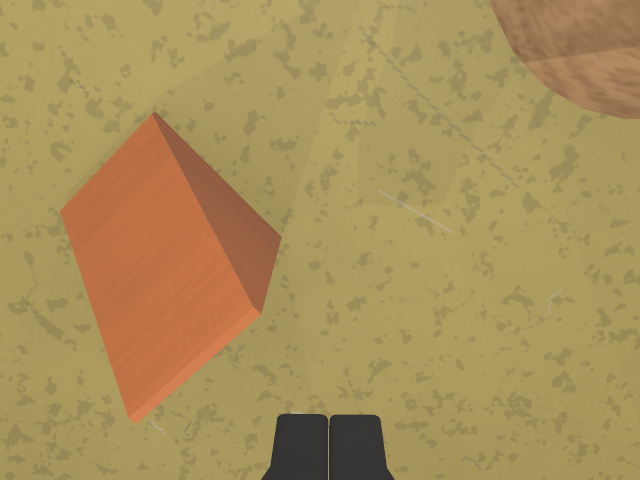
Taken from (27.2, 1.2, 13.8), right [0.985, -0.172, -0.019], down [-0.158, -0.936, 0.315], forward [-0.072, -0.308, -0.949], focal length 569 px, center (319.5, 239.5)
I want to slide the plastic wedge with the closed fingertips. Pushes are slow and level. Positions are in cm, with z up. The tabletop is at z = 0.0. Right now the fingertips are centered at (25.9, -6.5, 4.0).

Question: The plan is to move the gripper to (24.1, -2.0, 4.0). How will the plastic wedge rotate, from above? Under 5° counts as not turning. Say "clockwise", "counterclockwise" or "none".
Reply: counterclockwise

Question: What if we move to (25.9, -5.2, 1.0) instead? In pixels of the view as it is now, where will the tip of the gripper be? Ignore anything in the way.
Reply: (319, 325)
